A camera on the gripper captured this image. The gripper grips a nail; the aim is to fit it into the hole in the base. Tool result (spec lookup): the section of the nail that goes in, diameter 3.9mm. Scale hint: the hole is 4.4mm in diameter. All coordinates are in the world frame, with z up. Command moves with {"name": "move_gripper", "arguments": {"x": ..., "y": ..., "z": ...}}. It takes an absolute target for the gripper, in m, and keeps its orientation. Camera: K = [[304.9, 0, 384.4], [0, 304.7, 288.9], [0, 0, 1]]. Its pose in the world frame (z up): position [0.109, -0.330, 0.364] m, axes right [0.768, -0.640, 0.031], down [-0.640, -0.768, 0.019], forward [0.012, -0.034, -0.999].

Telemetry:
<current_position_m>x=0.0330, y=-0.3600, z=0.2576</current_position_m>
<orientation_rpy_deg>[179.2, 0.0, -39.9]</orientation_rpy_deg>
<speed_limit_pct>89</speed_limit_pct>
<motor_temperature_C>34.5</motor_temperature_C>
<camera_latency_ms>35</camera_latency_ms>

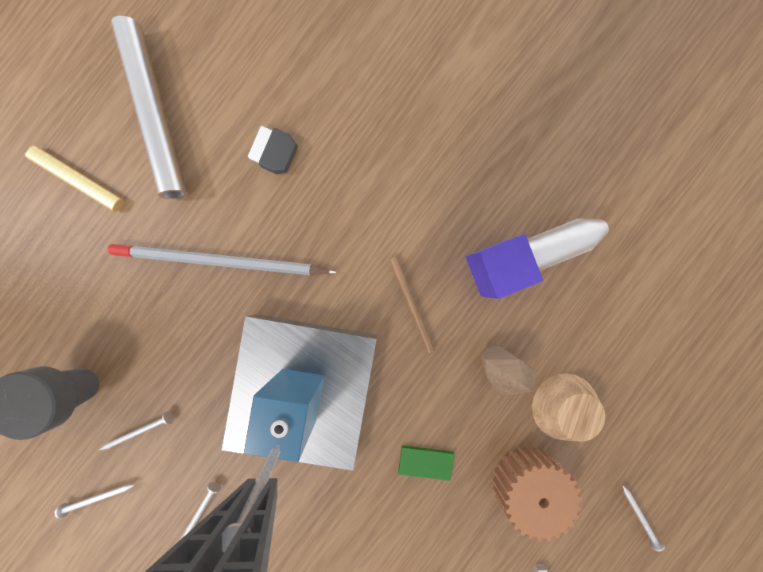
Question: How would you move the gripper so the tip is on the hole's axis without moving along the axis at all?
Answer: {"name": "move_gripper", "arguments": {"x": 0.0310, "y": -0.3569, "z": 0.2576}}
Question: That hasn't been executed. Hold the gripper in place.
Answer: {"name": "move_gripper", "arguments": {"x": 0.0330, "y": -0.3600, "z": 0.2576}}
